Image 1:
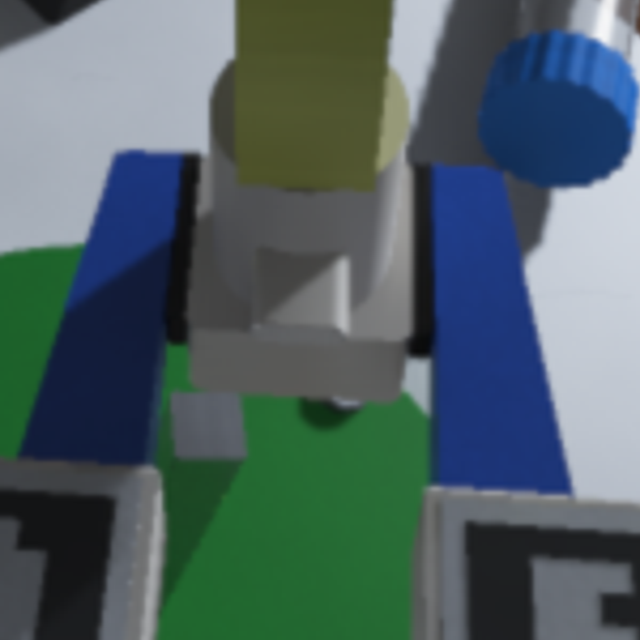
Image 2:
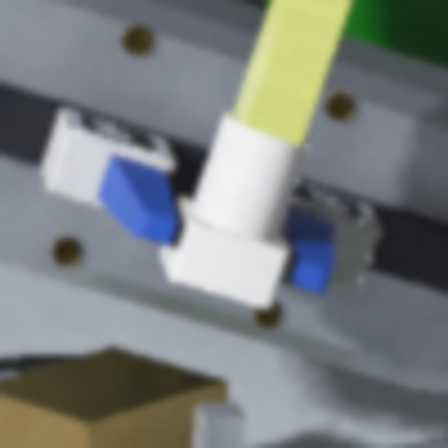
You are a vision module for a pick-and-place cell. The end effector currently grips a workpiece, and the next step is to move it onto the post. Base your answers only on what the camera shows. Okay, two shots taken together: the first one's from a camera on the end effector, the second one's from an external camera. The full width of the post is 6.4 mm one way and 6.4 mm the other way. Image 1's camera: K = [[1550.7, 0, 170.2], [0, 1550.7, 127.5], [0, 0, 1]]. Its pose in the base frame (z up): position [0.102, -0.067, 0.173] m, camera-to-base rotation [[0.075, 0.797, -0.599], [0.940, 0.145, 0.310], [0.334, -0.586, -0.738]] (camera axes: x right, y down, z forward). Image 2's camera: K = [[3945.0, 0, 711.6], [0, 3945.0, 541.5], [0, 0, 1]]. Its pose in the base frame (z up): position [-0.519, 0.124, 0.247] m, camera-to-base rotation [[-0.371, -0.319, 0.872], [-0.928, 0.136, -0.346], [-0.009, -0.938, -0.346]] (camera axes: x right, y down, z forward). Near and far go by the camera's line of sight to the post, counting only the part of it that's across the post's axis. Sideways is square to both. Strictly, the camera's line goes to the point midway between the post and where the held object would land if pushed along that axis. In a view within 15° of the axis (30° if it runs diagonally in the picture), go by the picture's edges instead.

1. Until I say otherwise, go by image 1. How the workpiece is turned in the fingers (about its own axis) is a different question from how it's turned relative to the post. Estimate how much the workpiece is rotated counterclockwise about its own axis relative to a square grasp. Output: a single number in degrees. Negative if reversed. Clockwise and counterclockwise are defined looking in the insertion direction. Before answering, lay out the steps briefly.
Across its leading end, its midline runs from (197, 302) to (402, 314)
Square in the fingers, that would run from (197, 302) to (402, 314)
So it's rolled about 0°
=> 0

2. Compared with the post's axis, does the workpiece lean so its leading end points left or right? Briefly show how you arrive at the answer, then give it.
Leading end at (299, 308)
30 mm back along its center line: (311, 56)
If it were straight, that would be at (424, 66)
The difference has a component of 104.9 px left
At about 15.86 px/mm, that's 104.9 / 15.86 = 6.6 mm
Its tail end leans asin(6.6 / 30) = 13° that way, so its leading end points right
=> right

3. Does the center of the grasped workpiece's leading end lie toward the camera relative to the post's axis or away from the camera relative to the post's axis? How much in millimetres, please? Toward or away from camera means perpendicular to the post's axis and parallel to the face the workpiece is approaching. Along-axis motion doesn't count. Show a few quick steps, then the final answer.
Image 1: leading end at (299, 308), post at (208, 425)
Image 2: leading end at (214, 281), post at (221, 409)
Let g be the gap along the axis, d the offset away from image 1's camera, and s the offset to the right in image 1
s ≈ 2.4 mm
In image 1 it looks 11.3 mm out along the axis: 0.5 g + 0.87 d - 0.02 s = 11.3
In image 2 it looks 19.1 mm out along the axis: 0.96 g - 0.27 d + 0.06 s = 19.1
Solving: g = 20.2 mm, d = 1.5 mm
=> away, 1.5 mm

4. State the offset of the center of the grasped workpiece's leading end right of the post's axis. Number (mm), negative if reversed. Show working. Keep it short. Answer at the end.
Leading end at (299, 308), post at (208, 425)
Gap along the axis ≈ 20.2 mm
Pushed straight on, it lands at (239, 424)
Its miss has a component of 27.5 px right
Scale that way ≈ 11.41 px/mm
Offset = 27.5 / 11.41 = 2.4 mm
=> 2.4

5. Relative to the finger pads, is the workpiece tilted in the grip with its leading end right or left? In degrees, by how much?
0°

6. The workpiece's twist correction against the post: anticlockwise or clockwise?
The twist correction is anticlockwise.
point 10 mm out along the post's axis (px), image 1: (234, 370)
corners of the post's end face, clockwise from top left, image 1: (169, 391), (239, 393), (247, 459), (175, 458)
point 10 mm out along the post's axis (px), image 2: (227, 346)
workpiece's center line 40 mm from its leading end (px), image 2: (300, 32)
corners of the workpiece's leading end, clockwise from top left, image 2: (159, 253), (259, 284), (270, 310), (168, 279)
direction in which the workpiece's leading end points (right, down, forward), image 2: [-0.35, 0.91, 0.22]
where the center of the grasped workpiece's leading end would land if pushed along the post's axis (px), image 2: (203, 409)

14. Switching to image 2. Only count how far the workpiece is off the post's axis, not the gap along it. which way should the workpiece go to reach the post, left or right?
right

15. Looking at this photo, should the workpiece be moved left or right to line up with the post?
It should be moved right.

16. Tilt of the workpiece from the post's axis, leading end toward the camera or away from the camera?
toward

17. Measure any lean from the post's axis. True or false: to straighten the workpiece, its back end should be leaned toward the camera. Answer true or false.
true
